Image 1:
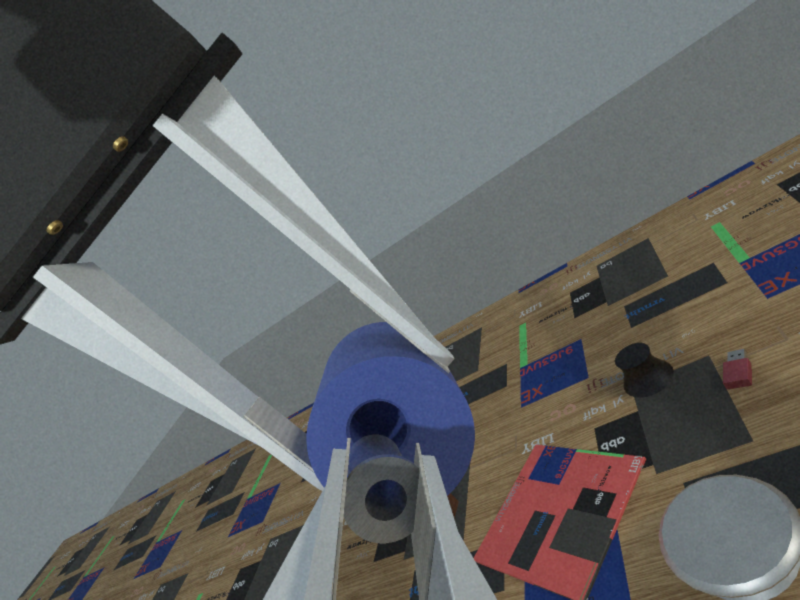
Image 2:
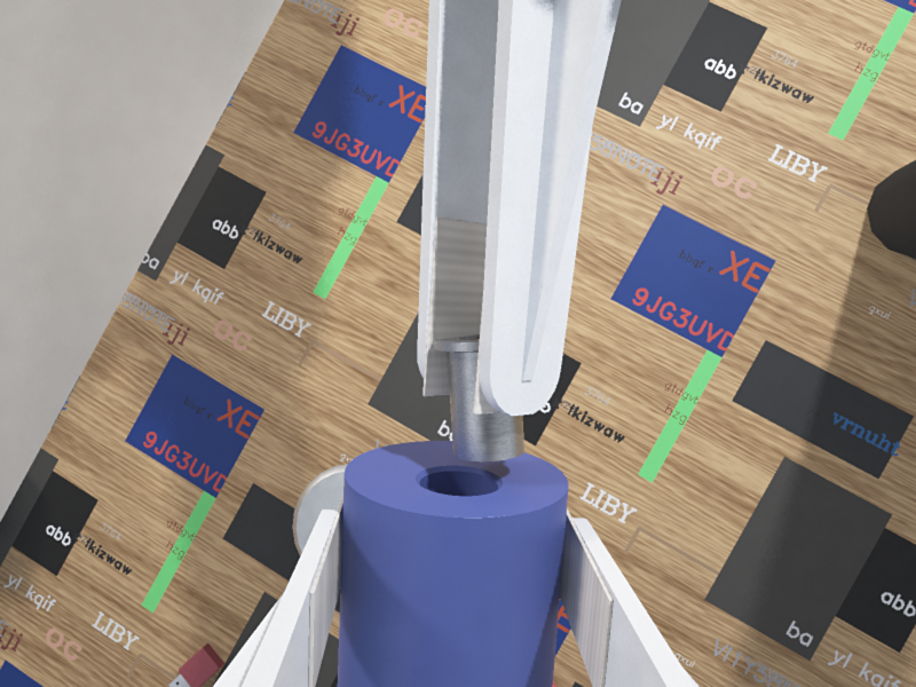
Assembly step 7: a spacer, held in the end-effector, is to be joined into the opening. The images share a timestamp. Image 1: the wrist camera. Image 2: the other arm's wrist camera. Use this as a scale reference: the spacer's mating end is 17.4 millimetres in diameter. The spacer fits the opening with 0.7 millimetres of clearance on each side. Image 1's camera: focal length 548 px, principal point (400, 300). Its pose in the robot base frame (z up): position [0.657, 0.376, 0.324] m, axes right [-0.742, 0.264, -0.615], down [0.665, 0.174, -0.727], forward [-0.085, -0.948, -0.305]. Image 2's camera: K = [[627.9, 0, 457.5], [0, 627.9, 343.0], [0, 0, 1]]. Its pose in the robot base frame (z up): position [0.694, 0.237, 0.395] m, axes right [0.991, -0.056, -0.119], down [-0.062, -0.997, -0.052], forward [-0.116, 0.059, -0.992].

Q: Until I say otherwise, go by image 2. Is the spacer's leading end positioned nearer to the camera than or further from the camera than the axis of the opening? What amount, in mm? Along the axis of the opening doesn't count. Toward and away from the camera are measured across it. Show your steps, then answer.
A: Image 2: tip at (488, 451), opening at (459, 479)
Image 1: tip at (373, 461), opening at (378, 430)
Let g be the gap along the axis, d the offset away from image 2's camera, and s the offset to the right in image 2
s ≈ 6.8 mm
In image 2 it looks 7.1 mm out along the axis: 0.94 g + 0.34 d - 0.01 s = 7.1
In image 1 it looks -1.9 mm across the axis (right is positive): 0.67 d - 0.74 s = -1.9
Solving: g = 5.9 mm, d = 4.7 mm
Answer: Further, 4.7 mm
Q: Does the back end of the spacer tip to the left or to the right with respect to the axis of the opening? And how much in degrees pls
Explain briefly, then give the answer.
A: Tip at (488, 451)
10 mm back along its center line: (486, 411)
If it were straight, that would be at (491, 411)
The difference has a component of 4.8 px to the left
At about 4.12 px/mm, that's 4.8 / 4.12 = 1.2 mm
Its back end leans asin(1.2 / 10) = 7° that way, so its tip points to the right
Answer: Left, 7 degrees
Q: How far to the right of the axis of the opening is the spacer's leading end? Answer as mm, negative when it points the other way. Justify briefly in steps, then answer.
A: Tip at (488, 451), opening at (459, 479)
Gap along the axis ≈ 6.0 mm
Pushed straight in, it lands at (487, 475)
Its miss has a component of 27.9 px to the right
Scale that way ≈ 4.12 px/mm
Offset = 27.9 / 4.12 = 6.8 mm
Answer: 6.8
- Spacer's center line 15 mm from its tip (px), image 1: (379, 480)
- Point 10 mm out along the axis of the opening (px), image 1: (379, 441)
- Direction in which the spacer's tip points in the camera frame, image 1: [-0.16, -0.07, 0.98]
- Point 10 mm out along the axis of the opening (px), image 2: (461, 439)
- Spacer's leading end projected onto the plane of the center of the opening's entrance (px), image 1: (373, 453)
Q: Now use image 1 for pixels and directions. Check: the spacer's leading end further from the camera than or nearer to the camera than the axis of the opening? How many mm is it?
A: Further, 8.0 mm
